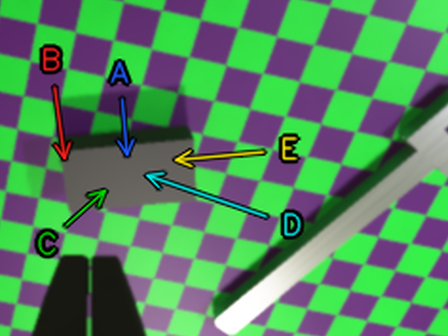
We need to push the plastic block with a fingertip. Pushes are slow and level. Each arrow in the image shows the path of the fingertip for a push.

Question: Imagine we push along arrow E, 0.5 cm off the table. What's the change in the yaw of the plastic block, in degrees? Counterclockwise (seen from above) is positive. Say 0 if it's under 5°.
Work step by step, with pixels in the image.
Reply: The push goes from (263, 152) to (176, 160).
In the image, it goes mostly left.
The center of mass is at (128, 168). Projected to the push's height, it's at (127, 164).
The push's line passes through the center of mass.
Pushing left, through the center of mass, slides it with almost no turn.
Answer: 0
